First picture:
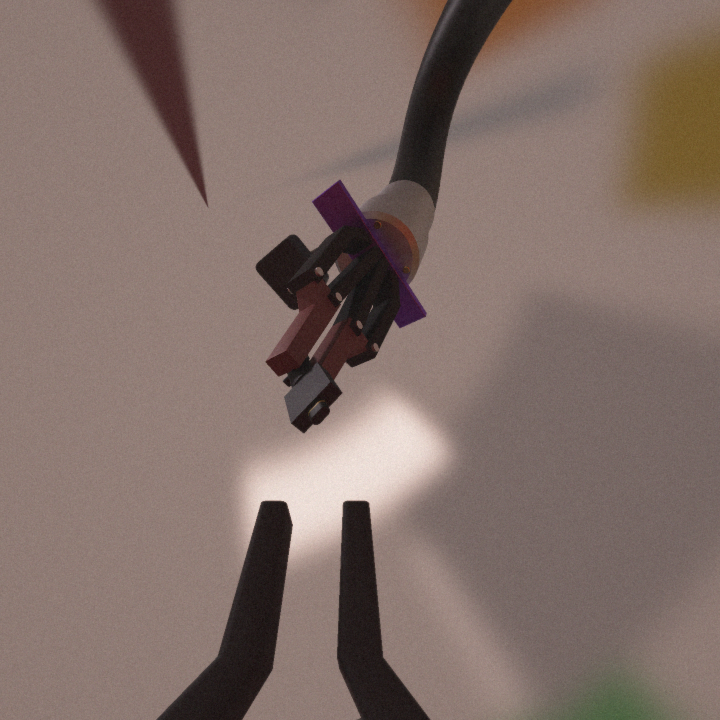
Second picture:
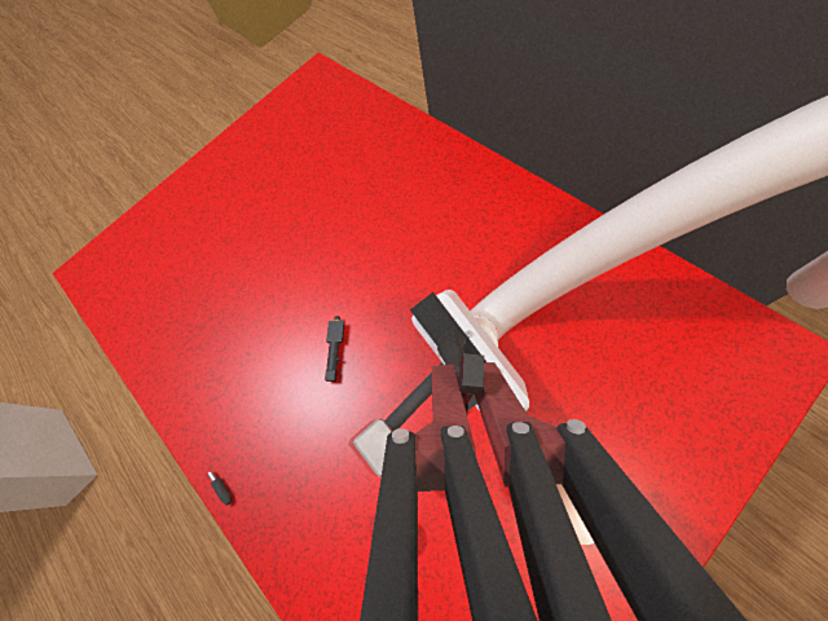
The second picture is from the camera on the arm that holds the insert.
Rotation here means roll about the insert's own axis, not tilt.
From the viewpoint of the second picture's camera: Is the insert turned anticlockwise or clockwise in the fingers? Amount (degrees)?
Clockwise, 8°
